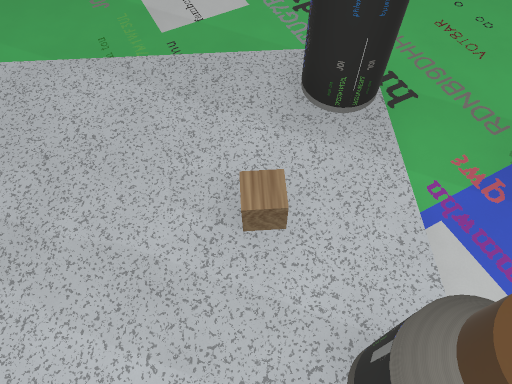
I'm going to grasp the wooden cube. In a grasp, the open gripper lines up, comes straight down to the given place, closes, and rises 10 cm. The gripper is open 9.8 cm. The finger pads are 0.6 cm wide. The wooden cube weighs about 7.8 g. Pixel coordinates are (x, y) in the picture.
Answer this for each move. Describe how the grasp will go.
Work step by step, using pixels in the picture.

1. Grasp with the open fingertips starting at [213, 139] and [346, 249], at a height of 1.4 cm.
Way in: clear.
The fingers overlap it by 0.9 cm from their tips.
They meet a corner or a slope.
That's too steep for friction to hold.
Answer: It slips out as the fingers close.
